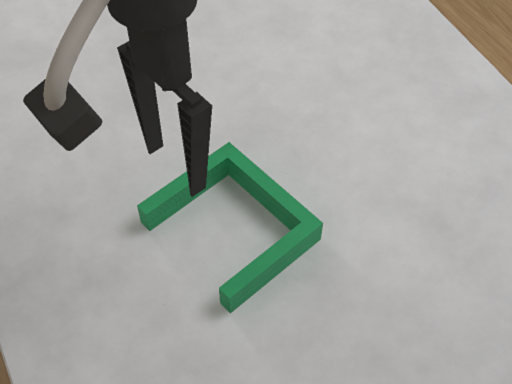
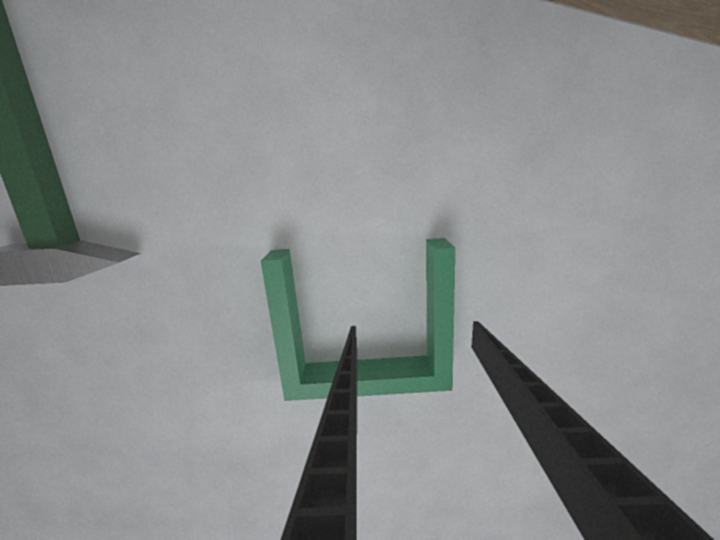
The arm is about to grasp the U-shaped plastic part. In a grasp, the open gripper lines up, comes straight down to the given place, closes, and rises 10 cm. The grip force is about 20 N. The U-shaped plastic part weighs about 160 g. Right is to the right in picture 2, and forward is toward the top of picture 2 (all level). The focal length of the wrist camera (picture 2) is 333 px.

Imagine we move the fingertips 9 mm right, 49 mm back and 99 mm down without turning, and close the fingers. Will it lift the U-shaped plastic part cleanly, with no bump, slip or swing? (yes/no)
no
